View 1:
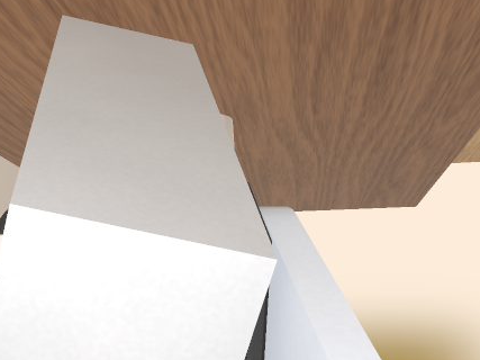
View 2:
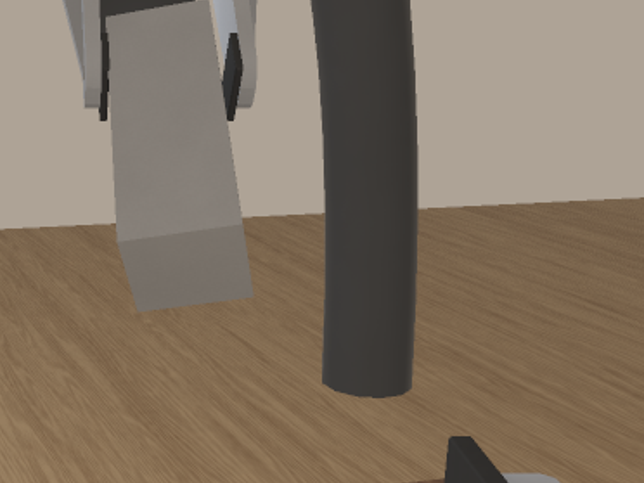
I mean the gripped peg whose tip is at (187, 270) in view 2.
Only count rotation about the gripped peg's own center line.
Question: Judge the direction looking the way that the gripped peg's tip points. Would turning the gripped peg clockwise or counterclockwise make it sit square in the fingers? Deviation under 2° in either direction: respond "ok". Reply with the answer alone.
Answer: Counterclockwise
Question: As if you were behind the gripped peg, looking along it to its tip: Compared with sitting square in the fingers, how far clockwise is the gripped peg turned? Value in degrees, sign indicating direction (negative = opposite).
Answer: 13.1
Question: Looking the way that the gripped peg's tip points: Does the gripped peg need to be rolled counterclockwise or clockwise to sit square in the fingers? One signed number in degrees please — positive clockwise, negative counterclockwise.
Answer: -13.1
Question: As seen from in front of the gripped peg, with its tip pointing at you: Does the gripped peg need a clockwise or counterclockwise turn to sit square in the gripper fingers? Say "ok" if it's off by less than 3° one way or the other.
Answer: Clockwise
